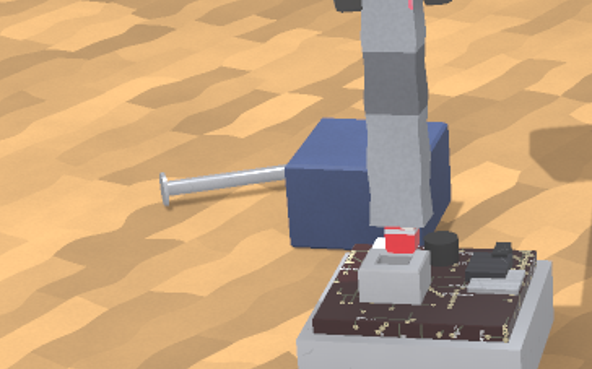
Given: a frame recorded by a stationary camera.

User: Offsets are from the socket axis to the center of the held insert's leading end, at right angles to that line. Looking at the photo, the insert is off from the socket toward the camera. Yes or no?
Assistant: Yes
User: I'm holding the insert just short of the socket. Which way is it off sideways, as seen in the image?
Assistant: Right.
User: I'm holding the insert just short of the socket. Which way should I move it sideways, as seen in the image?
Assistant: Left.
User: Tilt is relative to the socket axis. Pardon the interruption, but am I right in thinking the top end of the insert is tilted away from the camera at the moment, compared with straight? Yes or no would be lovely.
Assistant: Yes
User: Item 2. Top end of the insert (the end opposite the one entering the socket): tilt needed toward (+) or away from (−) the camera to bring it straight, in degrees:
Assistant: 5°
